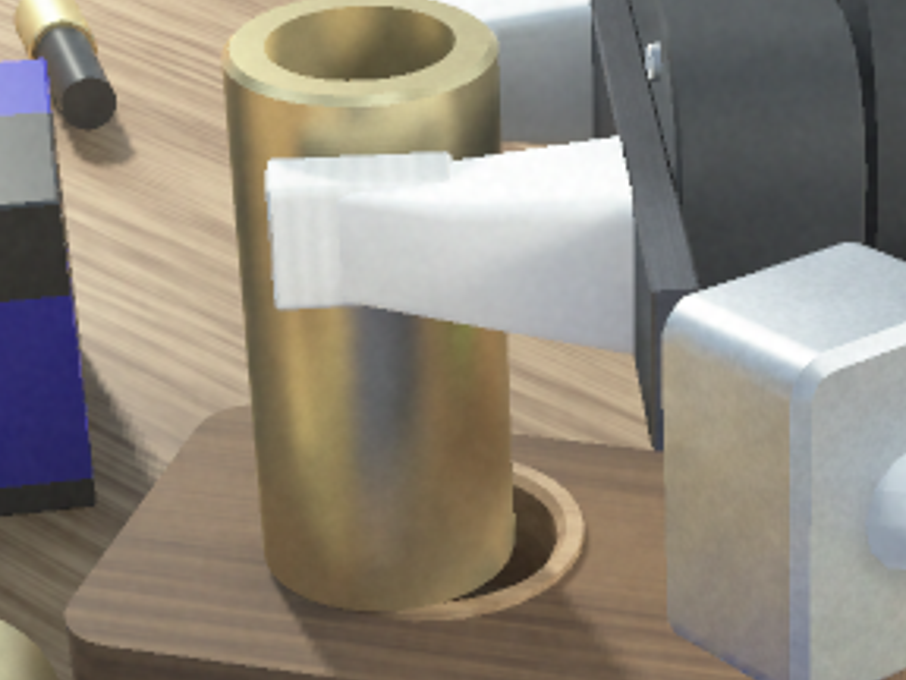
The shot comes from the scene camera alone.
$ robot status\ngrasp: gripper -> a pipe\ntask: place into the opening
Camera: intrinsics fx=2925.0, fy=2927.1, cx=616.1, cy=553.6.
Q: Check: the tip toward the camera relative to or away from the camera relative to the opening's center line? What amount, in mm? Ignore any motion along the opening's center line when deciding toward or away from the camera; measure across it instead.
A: toward, 3.3 mm

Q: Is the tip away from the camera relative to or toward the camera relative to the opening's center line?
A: toward

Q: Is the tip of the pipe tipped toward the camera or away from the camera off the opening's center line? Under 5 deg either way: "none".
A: none

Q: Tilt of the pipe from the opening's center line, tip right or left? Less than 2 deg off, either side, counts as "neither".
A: neither

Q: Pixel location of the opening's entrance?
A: x=432, y=528

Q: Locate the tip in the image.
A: x=389, y=541

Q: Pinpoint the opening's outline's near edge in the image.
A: x=436, y=597

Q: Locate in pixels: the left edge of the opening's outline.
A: x=306, y=535

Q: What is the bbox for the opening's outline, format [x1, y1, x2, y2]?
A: [307, 464, 556, 597]

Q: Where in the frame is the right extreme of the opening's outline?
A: x=557, y=522

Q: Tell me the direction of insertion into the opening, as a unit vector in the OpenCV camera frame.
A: [0.01, 0.84, 0.54]

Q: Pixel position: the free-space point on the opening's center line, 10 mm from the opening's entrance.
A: x=429, y=472

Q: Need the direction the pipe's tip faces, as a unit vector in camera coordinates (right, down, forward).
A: [0.01, 0.84, 0.54]

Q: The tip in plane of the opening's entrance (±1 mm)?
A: yes

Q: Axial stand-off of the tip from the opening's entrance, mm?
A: 0.1 mm

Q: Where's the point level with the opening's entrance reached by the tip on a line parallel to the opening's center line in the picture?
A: x=389, y=542

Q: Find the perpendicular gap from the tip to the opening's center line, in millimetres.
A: 7.4 mm
